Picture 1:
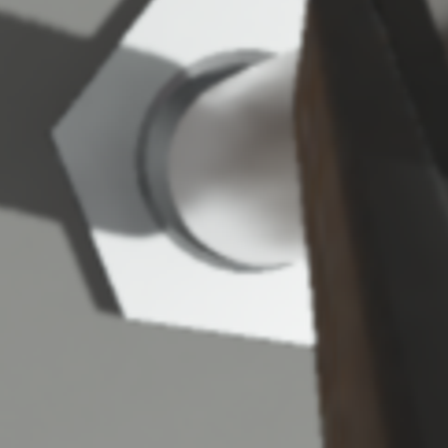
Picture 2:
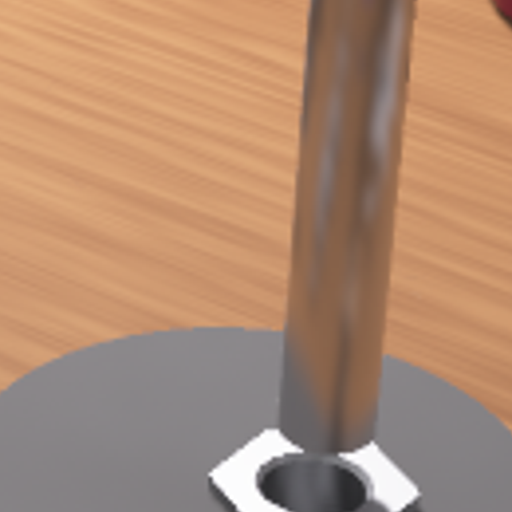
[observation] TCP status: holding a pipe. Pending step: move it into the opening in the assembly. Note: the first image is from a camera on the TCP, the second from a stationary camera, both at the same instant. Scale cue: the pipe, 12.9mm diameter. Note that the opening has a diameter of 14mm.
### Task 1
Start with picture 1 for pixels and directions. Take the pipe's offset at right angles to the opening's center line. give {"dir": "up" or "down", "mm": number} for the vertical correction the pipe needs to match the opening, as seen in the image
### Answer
{"dir": "up", "mm": 1}
